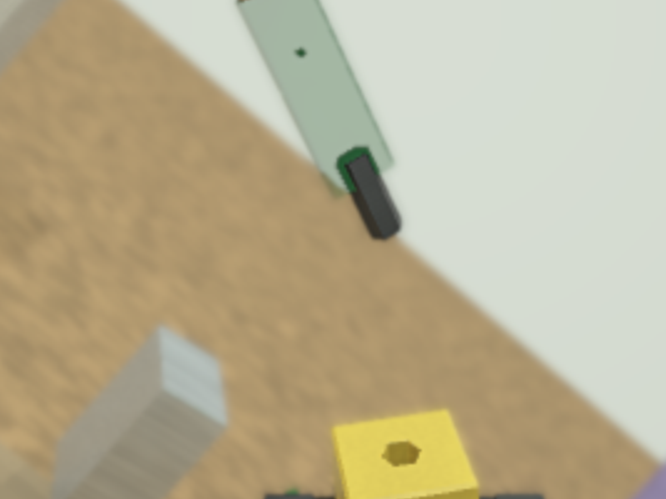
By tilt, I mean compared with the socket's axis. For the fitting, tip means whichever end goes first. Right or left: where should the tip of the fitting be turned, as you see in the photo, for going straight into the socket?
left
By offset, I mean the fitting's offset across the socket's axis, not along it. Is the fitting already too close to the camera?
No
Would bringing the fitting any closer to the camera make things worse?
No
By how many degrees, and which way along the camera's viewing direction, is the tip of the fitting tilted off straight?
2° away from the camera
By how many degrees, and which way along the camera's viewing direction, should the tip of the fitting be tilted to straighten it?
2° toward the camera
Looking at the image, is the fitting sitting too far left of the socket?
Yes
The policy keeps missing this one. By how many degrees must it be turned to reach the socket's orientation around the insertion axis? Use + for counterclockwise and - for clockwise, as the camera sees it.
-11°
